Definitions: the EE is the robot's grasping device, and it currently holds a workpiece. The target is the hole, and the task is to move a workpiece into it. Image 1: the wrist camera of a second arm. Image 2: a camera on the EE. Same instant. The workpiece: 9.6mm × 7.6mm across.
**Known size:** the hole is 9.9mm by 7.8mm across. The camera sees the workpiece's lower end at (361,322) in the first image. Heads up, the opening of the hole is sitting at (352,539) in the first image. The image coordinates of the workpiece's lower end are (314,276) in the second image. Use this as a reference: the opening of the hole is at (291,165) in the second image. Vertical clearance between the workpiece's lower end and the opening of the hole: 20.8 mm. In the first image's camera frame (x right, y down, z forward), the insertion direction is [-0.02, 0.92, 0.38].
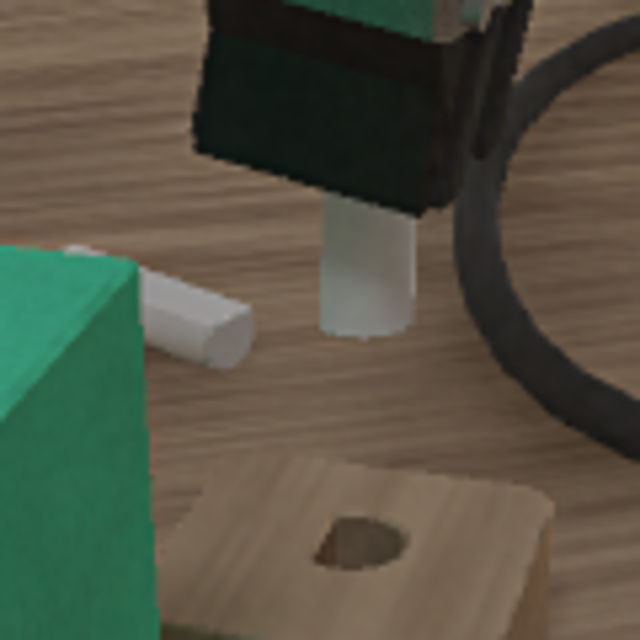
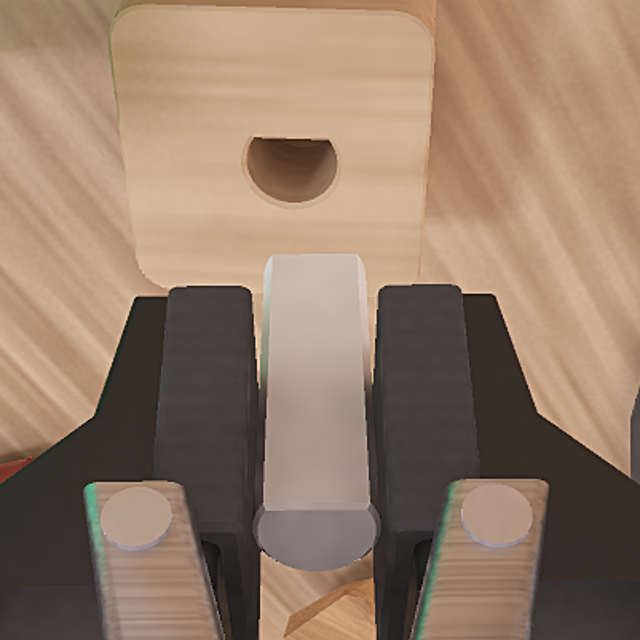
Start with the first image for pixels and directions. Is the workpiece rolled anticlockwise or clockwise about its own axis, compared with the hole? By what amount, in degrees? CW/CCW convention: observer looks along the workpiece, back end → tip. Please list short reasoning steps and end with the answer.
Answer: Across its tip, its midline runs from (321,317) to (401,326)
Matched to the hole, that would run from (321,317) to (401,326)
So it's rolled about 0°
Final answer: 0°
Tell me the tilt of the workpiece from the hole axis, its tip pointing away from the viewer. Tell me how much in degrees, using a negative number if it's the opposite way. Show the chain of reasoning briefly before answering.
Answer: If it were straight, the workpiece would be seen about 65° from end-on
It's seen about 69° from end-on
Its back end leans 69 - 65 = 4° away from the viewer, so its tip points toward the viewer
Final answer: -4
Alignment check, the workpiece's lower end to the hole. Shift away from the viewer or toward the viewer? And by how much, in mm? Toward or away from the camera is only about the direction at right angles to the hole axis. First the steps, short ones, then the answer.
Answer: The first image: tip at (361,322), hole at (352,539)
The second image: tip at (314,276), hole at (291,165)
Let g be the gap along the axis, d the offset away from the first image's camera, and s the offset to the right in the first image
s ≈ 0.9 mm
In the first image it looks 19.8 mm out along the axis: 0.86 g + 0.52 d = 19.8
In the second image it looks 4.0 mm across the axis (right is positive): 0.9 d + 0.43 s = 4.0
Solving: g = 20.6 mm, d = 4.0 mm
Final answer: 4.0 mm toward
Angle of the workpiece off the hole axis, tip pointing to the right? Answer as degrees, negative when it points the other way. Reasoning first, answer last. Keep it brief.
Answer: Tip at (361,322)
10 mm back along its center line: (363,218)
If it were straight, that would be at (361,221)
The difference has a component of 2.0 px to the right
At about 11.13 px/mm, that's 2.0 / 11.13 = 0.2 mm
Its back end leans asin(0.2 / 10) = 1° that way, so its tip points to the left
Final answer: -1
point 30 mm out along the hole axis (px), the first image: (351,246)
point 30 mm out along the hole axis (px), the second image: (261,335)
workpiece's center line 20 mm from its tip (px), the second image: (315,415)
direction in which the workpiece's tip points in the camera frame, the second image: [-0.01, -0.69, 0.72]
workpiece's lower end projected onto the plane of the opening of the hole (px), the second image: (329,164)
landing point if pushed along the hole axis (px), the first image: (362,517)
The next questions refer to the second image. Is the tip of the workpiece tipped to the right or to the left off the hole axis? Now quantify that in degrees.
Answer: 4° left
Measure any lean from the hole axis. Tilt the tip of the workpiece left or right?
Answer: Right
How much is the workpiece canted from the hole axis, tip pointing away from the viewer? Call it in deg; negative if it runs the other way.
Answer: 1
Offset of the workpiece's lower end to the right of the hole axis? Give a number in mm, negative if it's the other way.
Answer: 4.0
